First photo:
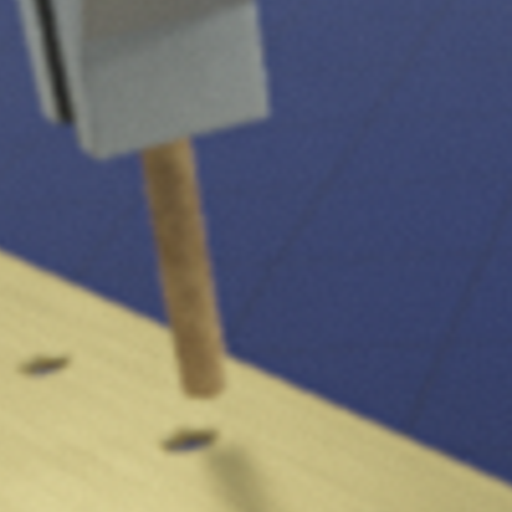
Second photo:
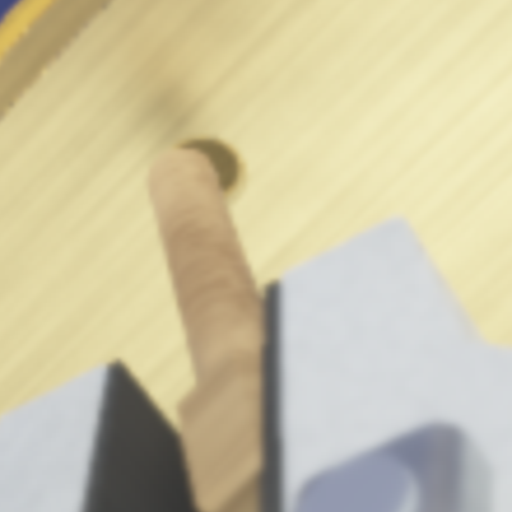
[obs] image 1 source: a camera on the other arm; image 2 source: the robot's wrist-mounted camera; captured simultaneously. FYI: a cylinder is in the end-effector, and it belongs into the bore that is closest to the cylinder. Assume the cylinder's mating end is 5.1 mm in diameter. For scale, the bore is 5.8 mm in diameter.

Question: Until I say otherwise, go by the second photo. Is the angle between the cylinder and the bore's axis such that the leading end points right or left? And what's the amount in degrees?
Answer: left, 8°
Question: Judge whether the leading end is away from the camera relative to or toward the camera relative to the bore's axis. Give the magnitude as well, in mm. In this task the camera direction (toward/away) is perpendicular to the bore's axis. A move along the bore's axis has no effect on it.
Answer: toward, 2.3 mm
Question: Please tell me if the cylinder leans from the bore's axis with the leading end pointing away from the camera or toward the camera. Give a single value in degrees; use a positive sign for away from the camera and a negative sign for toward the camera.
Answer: 4
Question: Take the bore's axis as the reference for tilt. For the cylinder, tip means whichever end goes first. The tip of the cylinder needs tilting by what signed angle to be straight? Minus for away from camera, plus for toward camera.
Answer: +4°
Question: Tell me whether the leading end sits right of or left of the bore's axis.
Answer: left
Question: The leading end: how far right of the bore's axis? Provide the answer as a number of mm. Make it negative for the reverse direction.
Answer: -1.7
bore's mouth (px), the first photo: (187, 438)
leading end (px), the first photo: (204, 387)
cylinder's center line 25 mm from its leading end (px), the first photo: (170, 182)
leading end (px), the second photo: (181, 179)
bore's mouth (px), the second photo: (203, 176)
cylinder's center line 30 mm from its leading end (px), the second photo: (248, 396)
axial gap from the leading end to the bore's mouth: 5.2 mm
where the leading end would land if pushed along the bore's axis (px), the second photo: (182, 148)
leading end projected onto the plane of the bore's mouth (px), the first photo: (212, 430)
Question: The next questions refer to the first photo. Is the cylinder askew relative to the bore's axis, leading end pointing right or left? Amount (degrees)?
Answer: left, 1°
